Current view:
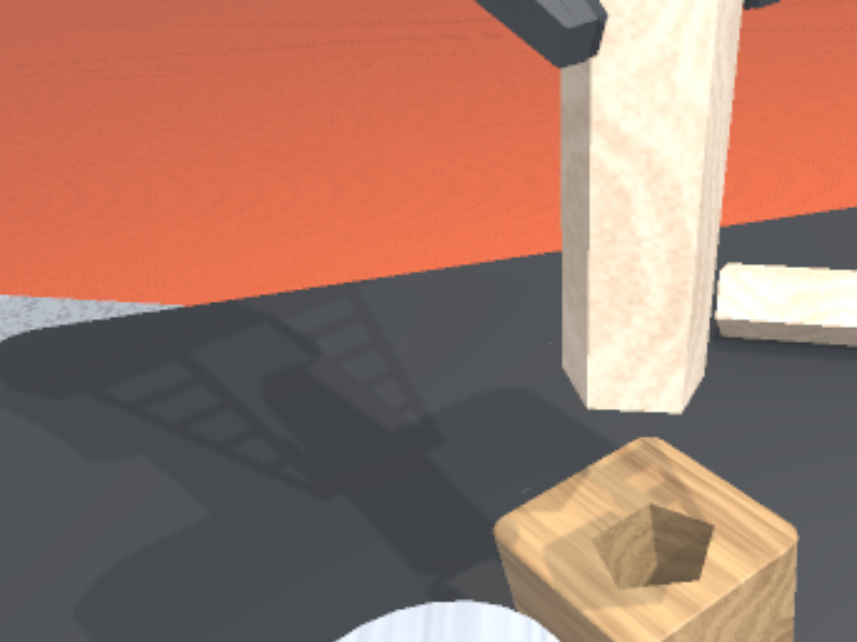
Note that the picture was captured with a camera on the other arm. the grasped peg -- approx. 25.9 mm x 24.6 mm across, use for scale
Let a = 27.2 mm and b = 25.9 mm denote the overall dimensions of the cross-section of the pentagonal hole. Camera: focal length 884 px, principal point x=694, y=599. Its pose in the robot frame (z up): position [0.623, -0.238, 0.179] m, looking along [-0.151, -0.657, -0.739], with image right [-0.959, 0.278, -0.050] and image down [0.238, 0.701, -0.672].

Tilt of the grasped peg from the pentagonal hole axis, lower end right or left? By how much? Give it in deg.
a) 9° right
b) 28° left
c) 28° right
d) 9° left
d
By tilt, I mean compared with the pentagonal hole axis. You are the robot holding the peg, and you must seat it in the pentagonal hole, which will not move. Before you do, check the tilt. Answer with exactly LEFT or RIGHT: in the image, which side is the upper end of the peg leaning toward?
RIGHT
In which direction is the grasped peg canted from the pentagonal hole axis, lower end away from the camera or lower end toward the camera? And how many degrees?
7° toward
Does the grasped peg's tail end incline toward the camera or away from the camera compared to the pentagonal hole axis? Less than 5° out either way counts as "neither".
away
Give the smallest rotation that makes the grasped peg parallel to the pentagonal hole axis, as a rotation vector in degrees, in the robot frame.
[-5, 10, 0]
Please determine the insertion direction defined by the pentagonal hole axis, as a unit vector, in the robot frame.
[0.00, 0.00, -1.00]
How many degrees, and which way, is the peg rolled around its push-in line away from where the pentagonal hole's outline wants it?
3° clockwise.
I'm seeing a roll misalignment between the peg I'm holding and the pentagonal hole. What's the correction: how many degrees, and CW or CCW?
3° CCW
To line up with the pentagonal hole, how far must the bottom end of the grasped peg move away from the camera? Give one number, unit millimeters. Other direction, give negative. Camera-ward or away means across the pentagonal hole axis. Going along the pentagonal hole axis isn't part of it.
1
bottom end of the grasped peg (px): x=634, y=381
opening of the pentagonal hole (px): x=654, y=546
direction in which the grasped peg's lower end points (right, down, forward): [-0.09, 0.76, 0.64]
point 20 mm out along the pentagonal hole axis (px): x=646, y=474
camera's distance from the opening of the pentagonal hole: 19.1 cm
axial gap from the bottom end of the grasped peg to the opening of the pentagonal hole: 42 mm
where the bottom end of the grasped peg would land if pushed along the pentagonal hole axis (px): x=653, y=549
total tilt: 11°
